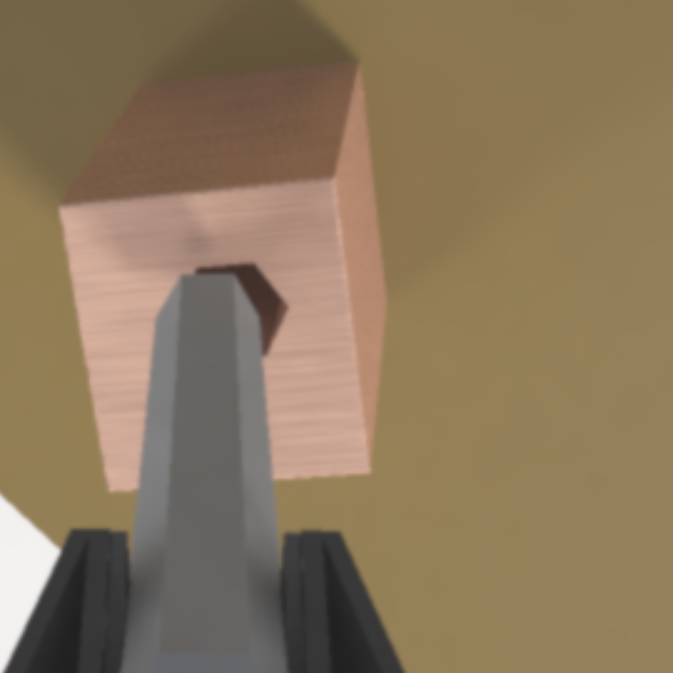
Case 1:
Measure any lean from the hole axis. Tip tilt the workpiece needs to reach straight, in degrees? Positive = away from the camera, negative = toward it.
-6.2°
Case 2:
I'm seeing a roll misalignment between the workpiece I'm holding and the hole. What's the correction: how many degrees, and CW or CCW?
8.2° CCW
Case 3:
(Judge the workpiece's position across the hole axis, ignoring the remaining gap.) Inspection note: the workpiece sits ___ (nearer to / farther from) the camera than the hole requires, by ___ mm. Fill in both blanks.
Nearer to, 1.5 mm
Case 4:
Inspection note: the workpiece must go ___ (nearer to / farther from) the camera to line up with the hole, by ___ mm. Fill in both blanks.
Farther from, 1.5 mm
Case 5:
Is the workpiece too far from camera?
No
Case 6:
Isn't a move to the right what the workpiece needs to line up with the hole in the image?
Yes
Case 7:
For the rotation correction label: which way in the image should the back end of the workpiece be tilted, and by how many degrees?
Left, 5.5°
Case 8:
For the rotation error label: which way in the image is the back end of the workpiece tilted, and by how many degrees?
Right, 5.5°
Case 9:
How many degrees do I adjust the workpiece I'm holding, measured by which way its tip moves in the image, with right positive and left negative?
5.5°
